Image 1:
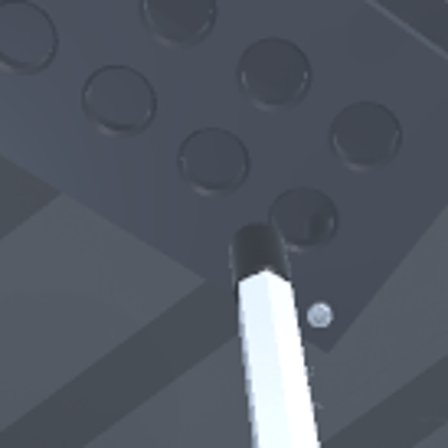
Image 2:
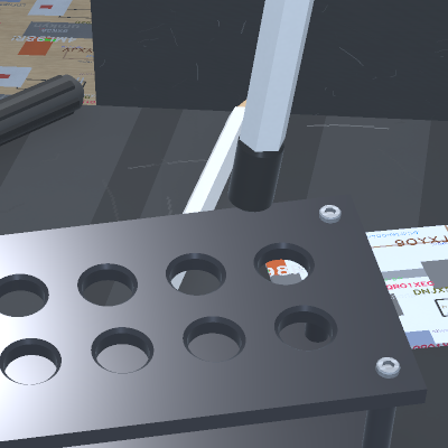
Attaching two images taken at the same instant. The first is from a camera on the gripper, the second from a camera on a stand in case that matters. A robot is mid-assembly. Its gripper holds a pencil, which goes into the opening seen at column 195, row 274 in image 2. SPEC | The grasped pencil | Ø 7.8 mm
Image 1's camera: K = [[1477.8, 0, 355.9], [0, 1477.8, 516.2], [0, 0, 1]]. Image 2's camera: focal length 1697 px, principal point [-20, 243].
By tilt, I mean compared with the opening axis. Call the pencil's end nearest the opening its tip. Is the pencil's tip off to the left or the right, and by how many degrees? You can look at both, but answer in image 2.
The left, 6°
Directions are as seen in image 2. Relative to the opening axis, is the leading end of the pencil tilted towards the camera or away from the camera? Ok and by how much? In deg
2° towards
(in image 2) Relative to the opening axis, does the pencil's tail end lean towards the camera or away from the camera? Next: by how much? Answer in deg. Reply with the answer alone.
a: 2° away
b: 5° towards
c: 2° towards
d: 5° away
a
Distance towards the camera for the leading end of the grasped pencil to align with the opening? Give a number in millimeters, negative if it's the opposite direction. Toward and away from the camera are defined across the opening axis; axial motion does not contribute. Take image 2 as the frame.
-10.6
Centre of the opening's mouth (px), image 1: [274, 75]
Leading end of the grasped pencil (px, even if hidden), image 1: [256, 245]
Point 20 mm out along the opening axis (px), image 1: [271, 125]
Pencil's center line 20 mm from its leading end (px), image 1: [267, 320]
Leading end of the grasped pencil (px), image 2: [249, 201]
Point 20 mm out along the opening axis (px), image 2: [198, 196]
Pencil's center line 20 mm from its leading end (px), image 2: [267, 109]
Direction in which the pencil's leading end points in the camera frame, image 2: [-0.04, 0.74, 0.68]
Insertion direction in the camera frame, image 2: [0.06, 0.72, 0.69]
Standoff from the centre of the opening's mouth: 29.1 mm
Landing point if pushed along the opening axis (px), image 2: [242, 317]
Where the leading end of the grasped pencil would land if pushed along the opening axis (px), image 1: [262, 162]
